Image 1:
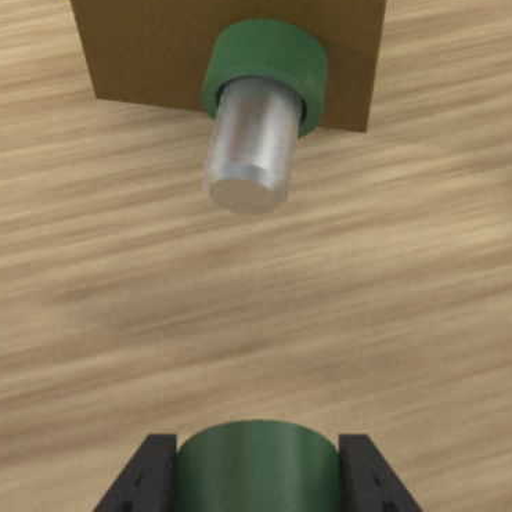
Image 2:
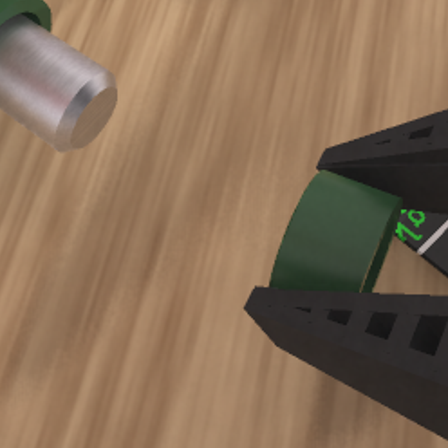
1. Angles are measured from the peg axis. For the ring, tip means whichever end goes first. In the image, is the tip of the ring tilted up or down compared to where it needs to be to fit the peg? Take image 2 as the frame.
down
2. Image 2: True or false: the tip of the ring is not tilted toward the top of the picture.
True
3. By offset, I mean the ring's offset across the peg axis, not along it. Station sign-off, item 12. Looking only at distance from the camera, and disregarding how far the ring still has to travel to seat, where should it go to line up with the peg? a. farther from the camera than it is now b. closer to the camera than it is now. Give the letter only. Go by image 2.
b
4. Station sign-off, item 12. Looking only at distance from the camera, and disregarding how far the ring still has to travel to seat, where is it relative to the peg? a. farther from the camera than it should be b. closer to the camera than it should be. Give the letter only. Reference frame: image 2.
a
